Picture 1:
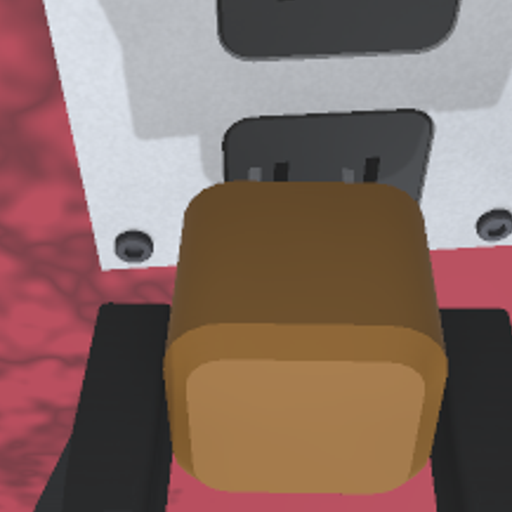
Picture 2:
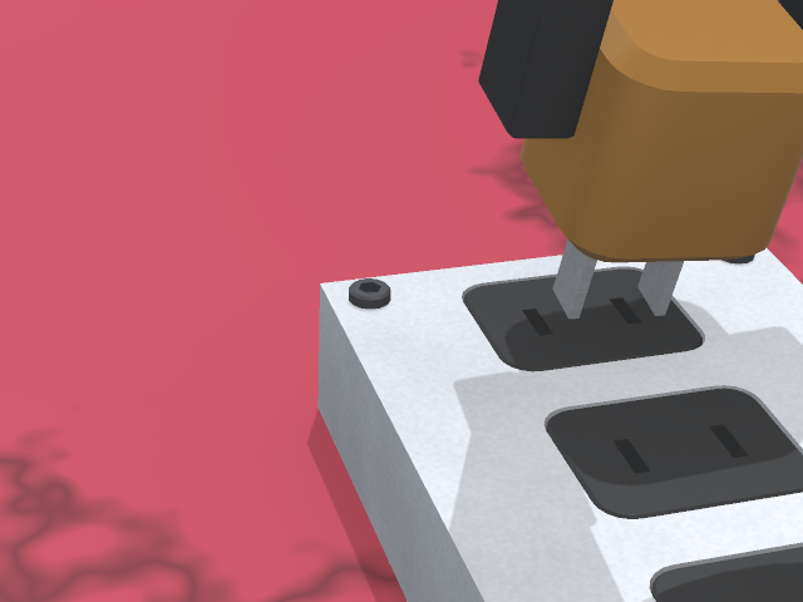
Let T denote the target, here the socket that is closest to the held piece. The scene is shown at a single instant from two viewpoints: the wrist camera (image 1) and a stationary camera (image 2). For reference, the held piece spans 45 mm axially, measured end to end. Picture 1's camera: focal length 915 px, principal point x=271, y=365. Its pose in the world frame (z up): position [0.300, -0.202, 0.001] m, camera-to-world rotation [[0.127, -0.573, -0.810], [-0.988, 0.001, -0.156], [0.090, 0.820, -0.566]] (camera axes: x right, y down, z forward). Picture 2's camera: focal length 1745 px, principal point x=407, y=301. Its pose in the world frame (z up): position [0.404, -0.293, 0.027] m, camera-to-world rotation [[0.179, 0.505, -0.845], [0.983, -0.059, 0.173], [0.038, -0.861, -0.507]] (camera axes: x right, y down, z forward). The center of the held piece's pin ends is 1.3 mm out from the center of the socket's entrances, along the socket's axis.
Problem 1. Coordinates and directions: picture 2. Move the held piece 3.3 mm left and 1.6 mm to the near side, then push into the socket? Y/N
No. Tilt the held piece's back end 9 deg left and 6 deg to the far side, pivoting on its tip. Then make that move, and guide it straight in.
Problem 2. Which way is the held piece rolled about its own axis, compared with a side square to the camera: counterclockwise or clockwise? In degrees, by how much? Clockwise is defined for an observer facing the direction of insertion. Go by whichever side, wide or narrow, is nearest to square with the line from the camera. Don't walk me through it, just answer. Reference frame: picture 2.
Counterclockwise, 32 deg
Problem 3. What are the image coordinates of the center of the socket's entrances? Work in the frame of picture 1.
x=326, y=178
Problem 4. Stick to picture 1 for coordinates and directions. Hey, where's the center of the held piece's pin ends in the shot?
x=300, y=186
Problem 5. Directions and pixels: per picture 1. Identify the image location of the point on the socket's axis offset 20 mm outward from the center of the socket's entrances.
x=345, y=287
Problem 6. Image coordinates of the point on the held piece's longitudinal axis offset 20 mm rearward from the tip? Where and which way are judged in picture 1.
x=301, y=280
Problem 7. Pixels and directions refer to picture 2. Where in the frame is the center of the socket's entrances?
x=581, y=316
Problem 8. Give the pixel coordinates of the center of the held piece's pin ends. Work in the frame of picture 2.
x=608, y=304
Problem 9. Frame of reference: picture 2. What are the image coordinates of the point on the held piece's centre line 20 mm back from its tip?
x=648, y=182
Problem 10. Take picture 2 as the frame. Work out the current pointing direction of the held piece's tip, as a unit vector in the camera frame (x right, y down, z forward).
[-0.19, 0.78, 0.60]
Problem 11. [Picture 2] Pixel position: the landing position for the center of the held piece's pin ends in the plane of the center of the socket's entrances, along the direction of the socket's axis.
x=607, y=312
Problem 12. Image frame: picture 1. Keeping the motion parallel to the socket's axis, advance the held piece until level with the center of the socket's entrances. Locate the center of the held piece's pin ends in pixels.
x=299, y=179
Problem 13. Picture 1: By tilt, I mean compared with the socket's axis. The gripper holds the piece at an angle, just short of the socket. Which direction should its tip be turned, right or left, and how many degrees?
Left, 5 degrees
